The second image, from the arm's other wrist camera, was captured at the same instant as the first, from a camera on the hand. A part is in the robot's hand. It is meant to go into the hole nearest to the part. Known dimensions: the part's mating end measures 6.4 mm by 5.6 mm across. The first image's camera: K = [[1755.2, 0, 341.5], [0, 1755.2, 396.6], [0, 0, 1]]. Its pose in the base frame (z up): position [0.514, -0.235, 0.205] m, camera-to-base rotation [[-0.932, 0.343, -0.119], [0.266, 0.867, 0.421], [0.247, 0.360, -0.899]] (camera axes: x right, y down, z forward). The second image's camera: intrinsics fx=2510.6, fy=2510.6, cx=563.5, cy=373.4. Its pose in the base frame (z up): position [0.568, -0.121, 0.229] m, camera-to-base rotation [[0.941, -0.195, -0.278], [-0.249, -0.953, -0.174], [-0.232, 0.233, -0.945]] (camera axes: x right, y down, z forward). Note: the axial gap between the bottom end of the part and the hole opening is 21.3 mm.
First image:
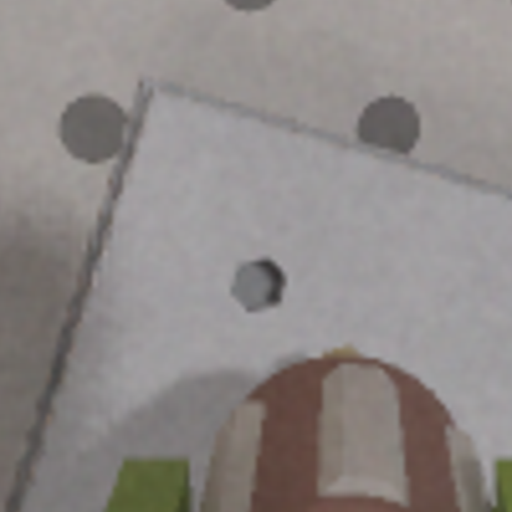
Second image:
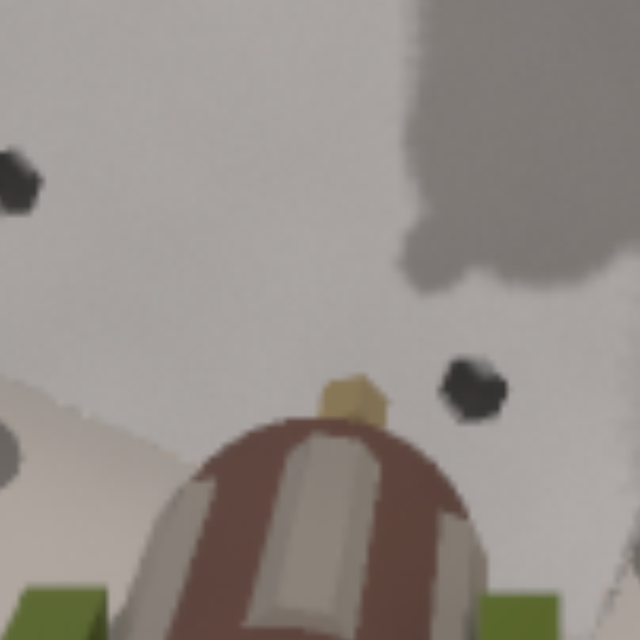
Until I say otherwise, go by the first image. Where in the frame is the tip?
(342, 371)
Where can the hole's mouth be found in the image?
(259, 285)
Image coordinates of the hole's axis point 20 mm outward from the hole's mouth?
(296, 341)
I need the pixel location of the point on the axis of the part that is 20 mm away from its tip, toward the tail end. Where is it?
(342, 428)
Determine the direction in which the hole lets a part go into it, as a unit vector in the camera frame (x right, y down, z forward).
[-0.25, -0.36, 0.90]
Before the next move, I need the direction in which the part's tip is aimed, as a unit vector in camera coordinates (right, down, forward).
[0.00, -0.29, 0.96]
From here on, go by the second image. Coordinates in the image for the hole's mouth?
(472, 390)
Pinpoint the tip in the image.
(352, 407)
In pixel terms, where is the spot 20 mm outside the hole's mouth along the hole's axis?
(410, 446)
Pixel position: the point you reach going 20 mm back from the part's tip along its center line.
(335, 493)
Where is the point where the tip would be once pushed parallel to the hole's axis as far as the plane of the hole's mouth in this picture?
(423, 351)
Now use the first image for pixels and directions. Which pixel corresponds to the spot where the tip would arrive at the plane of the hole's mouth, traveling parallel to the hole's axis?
(298, 309)
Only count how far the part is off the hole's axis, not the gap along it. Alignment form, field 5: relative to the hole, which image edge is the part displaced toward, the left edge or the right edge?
Right edge
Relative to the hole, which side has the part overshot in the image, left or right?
Right
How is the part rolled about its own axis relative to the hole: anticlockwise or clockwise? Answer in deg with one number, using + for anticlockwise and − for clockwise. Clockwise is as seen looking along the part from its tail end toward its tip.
+4
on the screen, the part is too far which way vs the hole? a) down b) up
a
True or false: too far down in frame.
True
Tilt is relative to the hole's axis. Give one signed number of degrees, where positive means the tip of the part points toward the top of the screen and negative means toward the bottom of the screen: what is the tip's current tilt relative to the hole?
-5
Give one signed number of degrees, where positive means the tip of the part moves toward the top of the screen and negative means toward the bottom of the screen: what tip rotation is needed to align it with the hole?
5
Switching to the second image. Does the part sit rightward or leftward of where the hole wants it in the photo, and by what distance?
Leftward, 4.7 mm
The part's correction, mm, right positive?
4.7 mm
